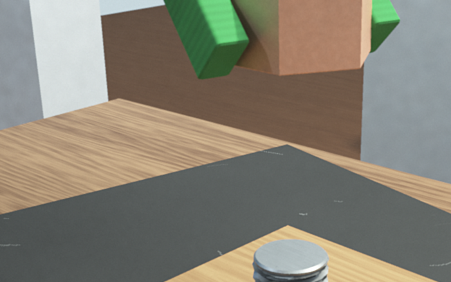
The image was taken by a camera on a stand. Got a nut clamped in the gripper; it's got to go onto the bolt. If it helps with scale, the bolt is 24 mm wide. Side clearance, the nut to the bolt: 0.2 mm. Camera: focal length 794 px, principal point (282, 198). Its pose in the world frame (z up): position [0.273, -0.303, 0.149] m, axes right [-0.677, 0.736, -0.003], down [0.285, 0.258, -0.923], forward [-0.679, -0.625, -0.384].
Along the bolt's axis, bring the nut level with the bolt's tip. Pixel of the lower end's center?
(296, 252)
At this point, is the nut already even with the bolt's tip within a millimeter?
No
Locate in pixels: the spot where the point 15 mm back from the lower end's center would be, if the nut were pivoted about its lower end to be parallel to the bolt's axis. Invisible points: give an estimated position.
(297, 2)
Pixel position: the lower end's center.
(297, 57)
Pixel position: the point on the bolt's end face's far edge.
(290, 239)
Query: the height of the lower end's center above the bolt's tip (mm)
61.0 mm
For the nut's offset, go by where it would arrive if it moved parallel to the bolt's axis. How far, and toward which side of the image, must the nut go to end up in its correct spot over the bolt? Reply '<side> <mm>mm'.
left 1.7mm
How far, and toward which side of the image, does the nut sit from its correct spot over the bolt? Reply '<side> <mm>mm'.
right 1.7mm
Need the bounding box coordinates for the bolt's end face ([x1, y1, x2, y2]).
[255, 239, 325, 270]
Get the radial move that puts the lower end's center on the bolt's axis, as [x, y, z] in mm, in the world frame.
[1.9, -0.6, 0.0]
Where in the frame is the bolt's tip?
(290, 254)
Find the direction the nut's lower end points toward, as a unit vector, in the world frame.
[0.00, 0.01, -1.00]
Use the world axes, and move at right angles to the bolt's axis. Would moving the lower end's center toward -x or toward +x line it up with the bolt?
+x
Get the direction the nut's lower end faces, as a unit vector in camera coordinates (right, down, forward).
[0.01, 0.92, 0.38]
